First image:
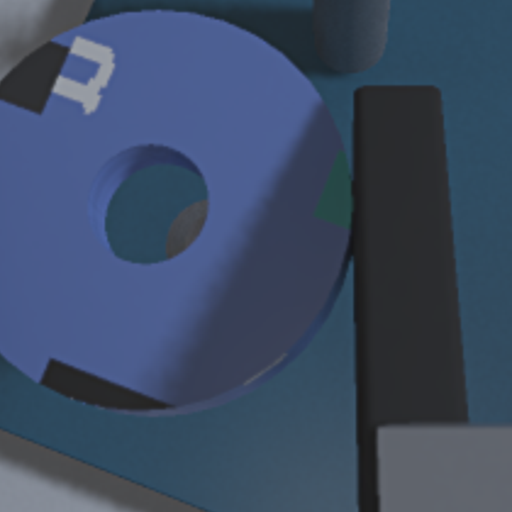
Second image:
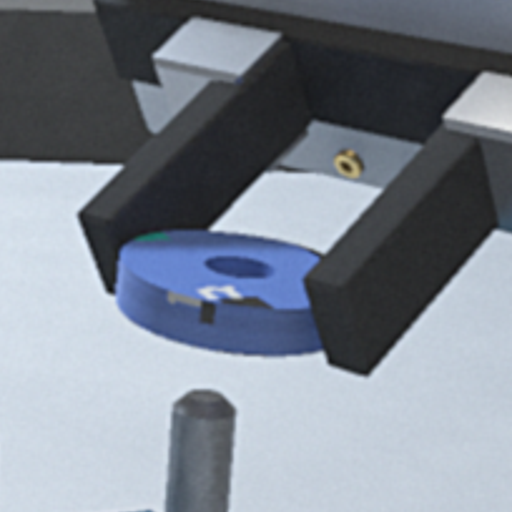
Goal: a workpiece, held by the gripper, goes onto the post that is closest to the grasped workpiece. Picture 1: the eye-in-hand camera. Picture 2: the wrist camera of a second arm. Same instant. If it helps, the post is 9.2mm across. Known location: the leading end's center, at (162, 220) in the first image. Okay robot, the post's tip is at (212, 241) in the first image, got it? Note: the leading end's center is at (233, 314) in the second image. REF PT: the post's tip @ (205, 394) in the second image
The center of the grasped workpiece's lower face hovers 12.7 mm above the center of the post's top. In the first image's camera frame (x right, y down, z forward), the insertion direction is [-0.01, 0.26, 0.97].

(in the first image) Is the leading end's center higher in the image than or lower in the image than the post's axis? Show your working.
Leading end at (162, 220), post at (212, 241)
Gap along the axis ≈ 12.7 mm
Pushed straight on, it lands at (177, 249)
Its miss has a component of 7.5 px down in the image
Scale that way ≈ 10.51 px/mm
Offset = 7.5 / 10.51 = 0.7 mm
Final answer: lower
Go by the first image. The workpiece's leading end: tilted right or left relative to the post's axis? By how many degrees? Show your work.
Leading end at (162, 220)
10 mm back along its center line: (141, 195)
If it were straight, that would be at (148, 194)
The difference has a component of 6.9 px left
At about 12.77 px/mm, that's 6.9 / 12.77 = 0.5 mm
Its top leans asin(0.5 / 10) = 3° that way, so its leading end points right
Final answer: right, 3°
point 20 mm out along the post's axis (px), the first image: (193, 193)
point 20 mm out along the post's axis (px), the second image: (215, 260)
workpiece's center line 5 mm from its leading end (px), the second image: (237, 280)
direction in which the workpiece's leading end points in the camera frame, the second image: [-0.08, 0.95, 0.32]
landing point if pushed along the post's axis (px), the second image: (226, 400)
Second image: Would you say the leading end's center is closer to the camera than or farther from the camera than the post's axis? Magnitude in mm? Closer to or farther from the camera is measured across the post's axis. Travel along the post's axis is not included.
closer, 1.5 mm
